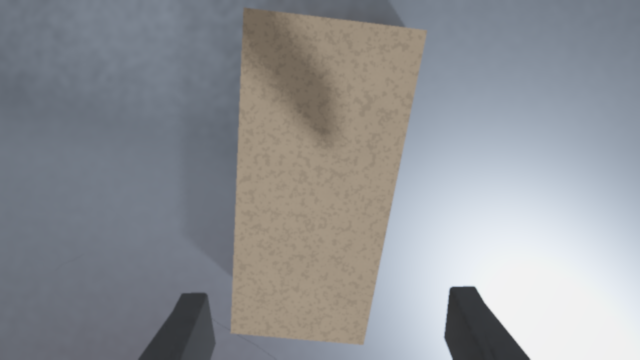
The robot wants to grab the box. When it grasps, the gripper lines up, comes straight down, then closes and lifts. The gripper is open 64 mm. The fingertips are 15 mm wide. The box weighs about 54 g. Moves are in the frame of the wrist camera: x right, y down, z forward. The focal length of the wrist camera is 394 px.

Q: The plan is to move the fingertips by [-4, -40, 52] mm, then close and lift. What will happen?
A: It's held firmly, and lifts cleanly.

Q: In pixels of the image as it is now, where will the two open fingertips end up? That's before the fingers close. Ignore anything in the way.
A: [237, 176] and [395, 171]

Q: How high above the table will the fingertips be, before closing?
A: 10 mm
